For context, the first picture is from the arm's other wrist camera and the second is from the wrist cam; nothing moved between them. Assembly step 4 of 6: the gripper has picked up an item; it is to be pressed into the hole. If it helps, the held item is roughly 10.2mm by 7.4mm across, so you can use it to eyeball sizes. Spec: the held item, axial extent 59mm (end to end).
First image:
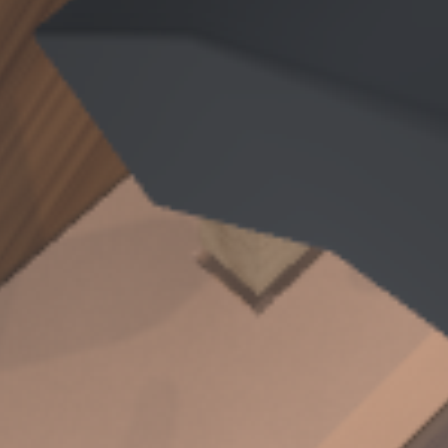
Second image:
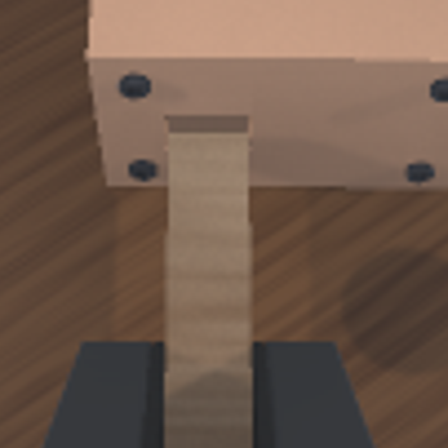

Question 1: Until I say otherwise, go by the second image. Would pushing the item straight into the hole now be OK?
Yes. It's lined up and straight, so guide it straight in.
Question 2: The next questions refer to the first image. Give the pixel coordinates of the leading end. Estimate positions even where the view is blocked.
[267, 236]
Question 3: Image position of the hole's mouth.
[266, 245]
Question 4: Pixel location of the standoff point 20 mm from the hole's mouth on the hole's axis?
[270, 134]
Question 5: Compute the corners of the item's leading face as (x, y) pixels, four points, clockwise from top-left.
[210, 247], [276, 186], [324, 226], [257, 288]
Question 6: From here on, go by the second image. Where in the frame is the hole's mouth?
[208, 132]
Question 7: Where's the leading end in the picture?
[208, 143]
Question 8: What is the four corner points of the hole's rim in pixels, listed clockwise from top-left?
[167, 116], [250, 116], [248, 148], [168, 148]
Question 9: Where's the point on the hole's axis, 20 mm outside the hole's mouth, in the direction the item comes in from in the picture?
[208, 266]
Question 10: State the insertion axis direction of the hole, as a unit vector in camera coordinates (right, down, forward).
[0.00, -0.94, 0.35]
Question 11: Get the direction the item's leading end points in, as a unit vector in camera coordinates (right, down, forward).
[0.00, -0.94, 0.35]
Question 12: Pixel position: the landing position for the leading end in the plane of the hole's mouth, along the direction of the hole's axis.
[208, 132]
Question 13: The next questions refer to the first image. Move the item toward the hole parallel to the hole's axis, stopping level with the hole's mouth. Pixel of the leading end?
[267, 246]
